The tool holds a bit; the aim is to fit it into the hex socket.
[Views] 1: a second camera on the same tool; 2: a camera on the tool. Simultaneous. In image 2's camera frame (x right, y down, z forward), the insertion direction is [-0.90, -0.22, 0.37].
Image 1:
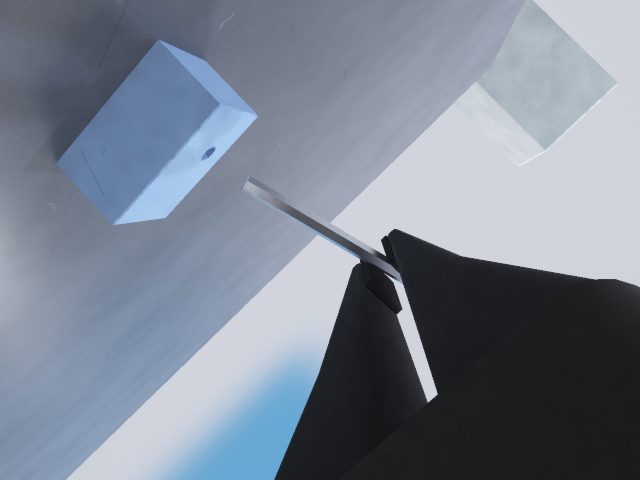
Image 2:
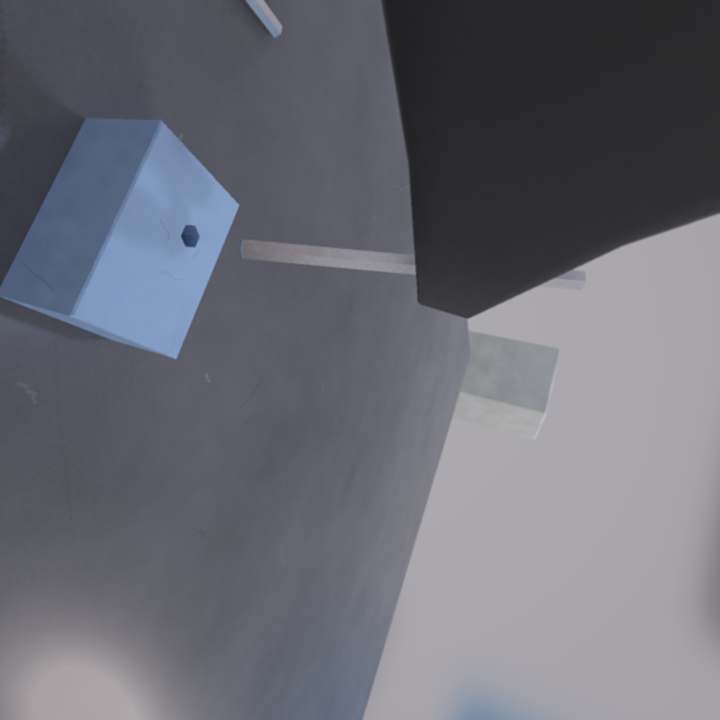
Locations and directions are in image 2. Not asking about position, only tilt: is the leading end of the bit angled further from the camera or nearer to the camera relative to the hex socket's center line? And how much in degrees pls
22° nearer
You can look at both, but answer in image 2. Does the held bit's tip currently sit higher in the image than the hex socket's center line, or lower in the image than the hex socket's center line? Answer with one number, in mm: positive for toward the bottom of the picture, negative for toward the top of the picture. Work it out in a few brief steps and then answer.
Leading end at [243, 248], hex socket at [190, 236]
Gap along the axis ≈ 10.6 mm
Pushed straight in, it lands at [203, 242]
Its miss has a component of 4.0 px toward the bottom of the picture
Scale that way ≈ 4.97 px/mm
Offset = 4.0 / 4.97 = 0.8 mm
So: 0.8
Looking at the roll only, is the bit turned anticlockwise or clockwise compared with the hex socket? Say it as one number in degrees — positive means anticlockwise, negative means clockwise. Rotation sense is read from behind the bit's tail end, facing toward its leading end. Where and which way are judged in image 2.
-2
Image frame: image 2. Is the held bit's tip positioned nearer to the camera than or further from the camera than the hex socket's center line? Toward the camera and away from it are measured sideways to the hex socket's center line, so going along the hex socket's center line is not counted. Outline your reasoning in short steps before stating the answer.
Image 2: leading end at [243, 248], hex socket at [190, 236]
Image 1: leading end at [244, 182], hex socket at [208, 153]
Let g be the gap along the axis, d the offset away from image 2's camera, and s the offset downward in image 2
s ≈ 0.8 mm
In image 2 it looks 10.0 mm out along the axis: 0.71 g + 0.71 d = 10.0
In image 1 it looks 11.1 mm out along the axis: 0.95 g + 0.24 d + 0.2 s = 11.1
Solving: g = 10.6 mm, d = 3.4 mm
So: further
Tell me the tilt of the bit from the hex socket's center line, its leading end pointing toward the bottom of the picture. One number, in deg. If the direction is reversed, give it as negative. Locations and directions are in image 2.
4
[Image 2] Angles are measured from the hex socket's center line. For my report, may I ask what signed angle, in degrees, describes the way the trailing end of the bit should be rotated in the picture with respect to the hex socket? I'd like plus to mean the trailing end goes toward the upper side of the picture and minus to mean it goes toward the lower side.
-4°
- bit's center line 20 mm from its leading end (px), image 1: [313, 222]
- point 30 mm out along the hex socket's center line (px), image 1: [292, 242]
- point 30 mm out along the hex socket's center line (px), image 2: [319, 256]
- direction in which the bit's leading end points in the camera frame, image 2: [-1.00, -0.10, 0.02]
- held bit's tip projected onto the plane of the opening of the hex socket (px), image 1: [216, 152]
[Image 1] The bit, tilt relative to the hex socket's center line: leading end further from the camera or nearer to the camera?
nearer
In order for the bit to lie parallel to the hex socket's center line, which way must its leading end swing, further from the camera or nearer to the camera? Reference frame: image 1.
further
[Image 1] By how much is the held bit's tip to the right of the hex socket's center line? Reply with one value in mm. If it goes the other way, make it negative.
1.7
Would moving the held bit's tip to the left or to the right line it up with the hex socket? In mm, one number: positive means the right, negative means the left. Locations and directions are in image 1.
-1.7
